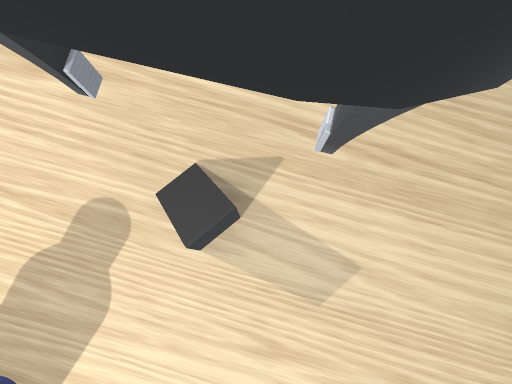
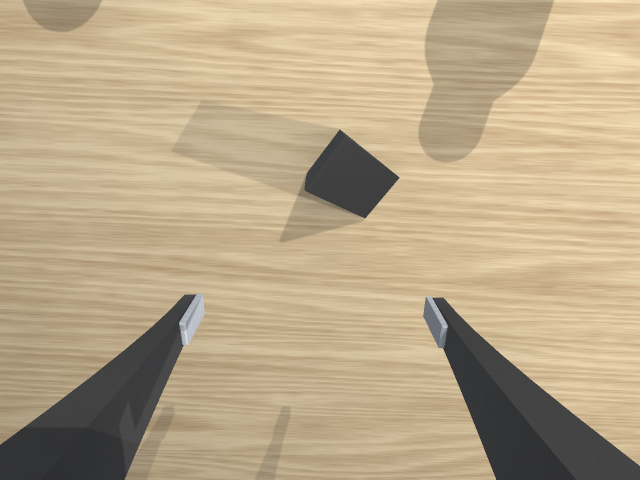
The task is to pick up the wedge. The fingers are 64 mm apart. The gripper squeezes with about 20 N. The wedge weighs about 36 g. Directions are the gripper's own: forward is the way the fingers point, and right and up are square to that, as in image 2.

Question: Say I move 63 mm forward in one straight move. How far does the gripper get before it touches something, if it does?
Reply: All the way

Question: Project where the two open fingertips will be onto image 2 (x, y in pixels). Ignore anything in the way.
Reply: (244, 230) and (386, 232)

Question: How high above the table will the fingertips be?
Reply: 76 mm

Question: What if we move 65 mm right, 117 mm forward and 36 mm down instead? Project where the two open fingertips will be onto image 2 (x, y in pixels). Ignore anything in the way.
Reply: (368, 258) and (470, 259)

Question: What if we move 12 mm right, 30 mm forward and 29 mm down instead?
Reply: (263, 329) and (424, 330)

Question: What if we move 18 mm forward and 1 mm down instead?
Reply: (220, 277) and (409, 280)

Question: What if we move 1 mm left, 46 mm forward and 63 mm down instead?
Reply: (243, 370) and (380, 372)
